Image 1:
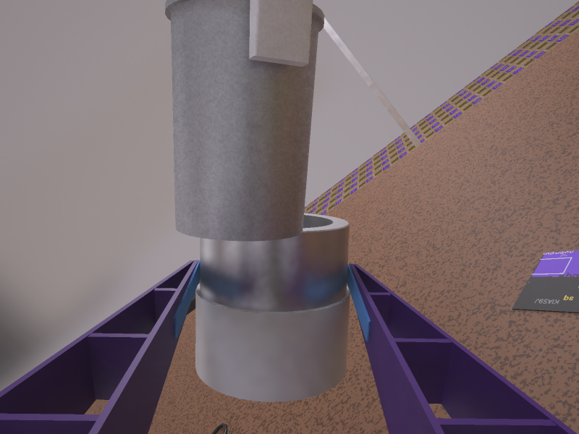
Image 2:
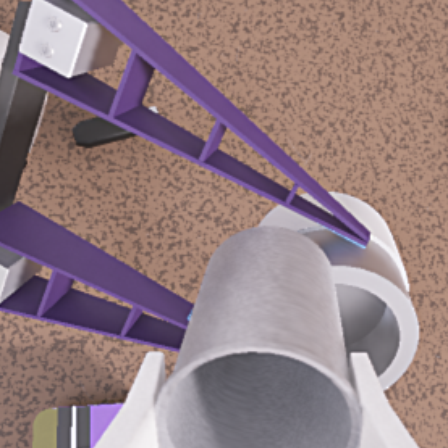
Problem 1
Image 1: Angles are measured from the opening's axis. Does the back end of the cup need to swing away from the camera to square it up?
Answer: Yes

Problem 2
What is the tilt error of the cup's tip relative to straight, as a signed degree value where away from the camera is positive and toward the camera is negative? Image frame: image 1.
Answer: +1.6°

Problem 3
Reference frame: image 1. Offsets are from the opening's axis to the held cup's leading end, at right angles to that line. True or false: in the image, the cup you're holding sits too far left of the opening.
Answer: True

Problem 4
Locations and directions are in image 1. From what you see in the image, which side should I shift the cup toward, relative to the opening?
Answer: The right

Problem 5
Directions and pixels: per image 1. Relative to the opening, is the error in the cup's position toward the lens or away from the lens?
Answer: Toward the lens

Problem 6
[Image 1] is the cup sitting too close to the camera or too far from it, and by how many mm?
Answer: too close to the camera, 28.0 mm

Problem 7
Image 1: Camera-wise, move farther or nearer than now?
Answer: Farther
